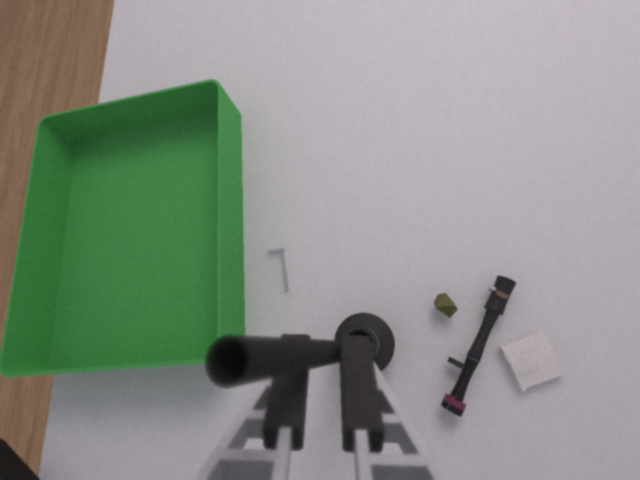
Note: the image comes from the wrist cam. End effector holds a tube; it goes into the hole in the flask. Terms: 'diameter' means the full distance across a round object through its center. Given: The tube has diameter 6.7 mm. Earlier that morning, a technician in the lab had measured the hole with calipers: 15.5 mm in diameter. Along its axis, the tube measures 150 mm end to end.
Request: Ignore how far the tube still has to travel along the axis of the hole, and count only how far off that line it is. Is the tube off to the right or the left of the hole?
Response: It's off to the right.
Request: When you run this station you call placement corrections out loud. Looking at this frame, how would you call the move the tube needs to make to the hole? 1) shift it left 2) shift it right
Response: 1
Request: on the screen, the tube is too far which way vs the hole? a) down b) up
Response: a
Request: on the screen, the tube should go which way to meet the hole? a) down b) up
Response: b
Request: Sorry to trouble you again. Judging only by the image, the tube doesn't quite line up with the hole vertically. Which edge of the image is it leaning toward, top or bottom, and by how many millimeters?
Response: Bottom, 1.9 mm
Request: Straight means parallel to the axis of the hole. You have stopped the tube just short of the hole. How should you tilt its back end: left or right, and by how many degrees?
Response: Right, 3°
